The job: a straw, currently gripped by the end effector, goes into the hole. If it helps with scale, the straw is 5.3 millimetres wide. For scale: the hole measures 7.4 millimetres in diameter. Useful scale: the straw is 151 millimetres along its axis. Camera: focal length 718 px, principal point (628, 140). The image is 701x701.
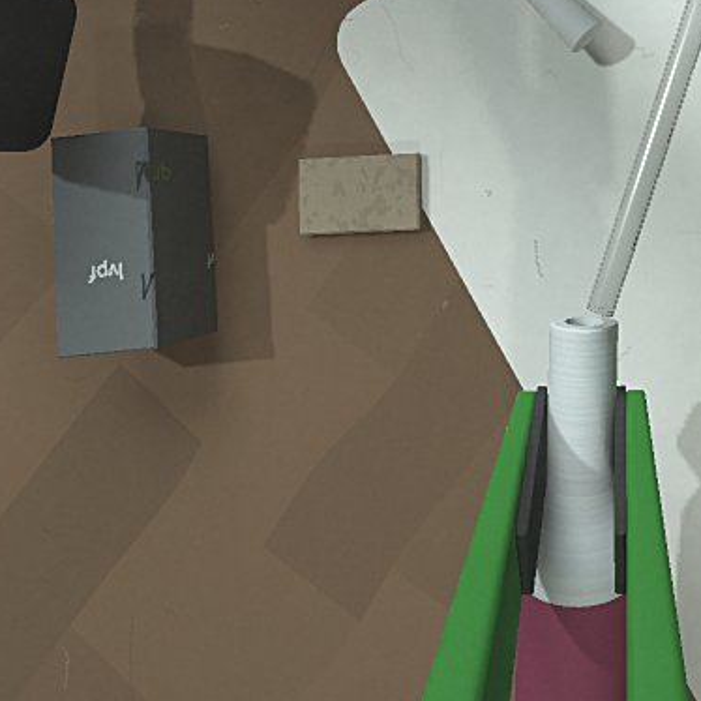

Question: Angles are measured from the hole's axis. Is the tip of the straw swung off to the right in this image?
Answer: No.
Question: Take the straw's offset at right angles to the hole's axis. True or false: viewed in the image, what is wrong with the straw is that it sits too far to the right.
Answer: True
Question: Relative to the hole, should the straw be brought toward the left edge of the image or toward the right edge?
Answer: It should be brought toward the left edge.
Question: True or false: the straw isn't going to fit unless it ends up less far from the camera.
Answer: False
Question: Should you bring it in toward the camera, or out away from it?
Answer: Out away from it
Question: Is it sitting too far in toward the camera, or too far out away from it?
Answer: Too far in toward the camera
